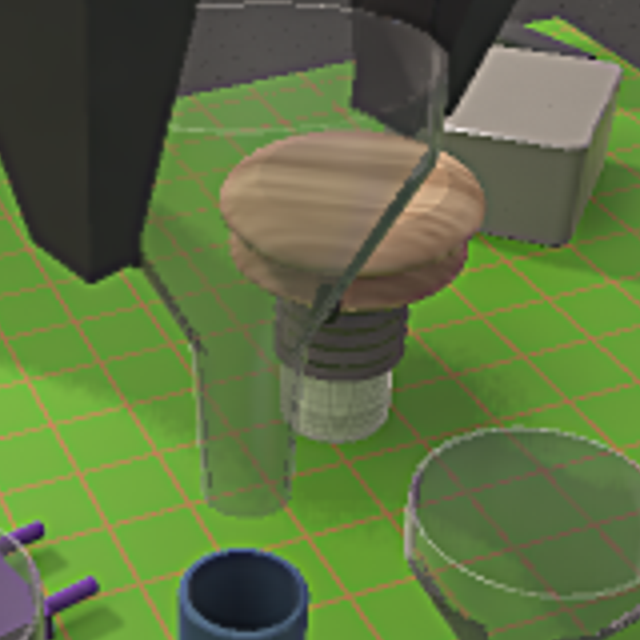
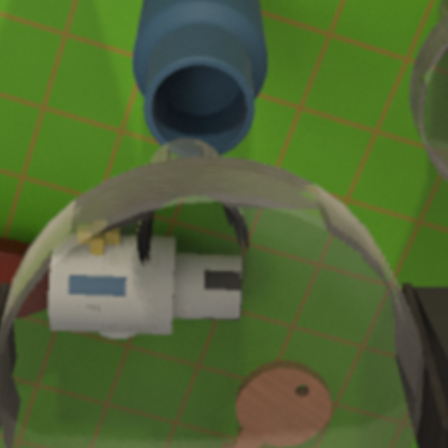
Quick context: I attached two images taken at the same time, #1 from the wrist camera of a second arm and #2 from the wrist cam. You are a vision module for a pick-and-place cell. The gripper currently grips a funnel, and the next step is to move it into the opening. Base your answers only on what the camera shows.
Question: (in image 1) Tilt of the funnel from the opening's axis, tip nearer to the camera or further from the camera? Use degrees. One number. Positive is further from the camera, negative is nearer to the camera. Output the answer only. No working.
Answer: -6
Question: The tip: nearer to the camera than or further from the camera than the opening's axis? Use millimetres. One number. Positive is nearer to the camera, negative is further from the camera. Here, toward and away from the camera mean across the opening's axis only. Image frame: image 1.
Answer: 3
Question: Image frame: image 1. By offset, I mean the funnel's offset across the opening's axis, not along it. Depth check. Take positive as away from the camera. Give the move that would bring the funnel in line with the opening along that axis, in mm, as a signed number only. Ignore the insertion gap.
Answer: +3
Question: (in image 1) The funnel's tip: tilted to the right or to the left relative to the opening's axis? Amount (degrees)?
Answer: 1 degree right
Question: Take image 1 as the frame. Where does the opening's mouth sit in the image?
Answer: (243, 590)
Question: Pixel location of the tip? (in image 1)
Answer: (246, 492)
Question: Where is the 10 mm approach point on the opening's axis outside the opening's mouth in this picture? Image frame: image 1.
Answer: (245, 540)
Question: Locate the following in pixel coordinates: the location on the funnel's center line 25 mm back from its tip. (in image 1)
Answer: (248, 331)
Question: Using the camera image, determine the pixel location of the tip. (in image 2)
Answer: (186, 175)
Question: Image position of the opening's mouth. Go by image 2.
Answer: (199, 109)
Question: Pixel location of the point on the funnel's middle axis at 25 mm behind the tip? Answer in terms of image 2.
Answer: (193, 245)
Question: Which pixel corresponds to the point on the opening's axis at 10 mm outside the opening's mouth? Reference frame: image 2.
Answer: (198, 134)
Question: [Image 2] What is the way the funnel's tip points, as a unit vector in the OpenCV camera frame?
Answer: [-0.06, -0.29, 0.96]
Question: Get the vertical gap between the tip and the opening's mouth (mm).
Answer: 21
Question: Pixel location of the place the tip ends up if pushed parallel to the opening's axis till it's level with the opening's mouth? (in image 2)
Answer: (188, 119)
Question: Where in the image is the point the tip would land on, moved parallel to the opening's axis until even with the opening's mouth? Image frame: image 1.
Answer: (242, 602)
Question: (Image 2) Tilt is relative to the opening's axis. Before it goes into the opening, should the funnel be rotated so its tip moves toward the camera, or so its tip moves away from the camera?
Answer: It should be rotated so its tip moves toward the camera.
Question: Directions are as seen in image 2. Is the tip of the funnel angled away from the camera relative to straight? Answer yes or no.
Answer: yes
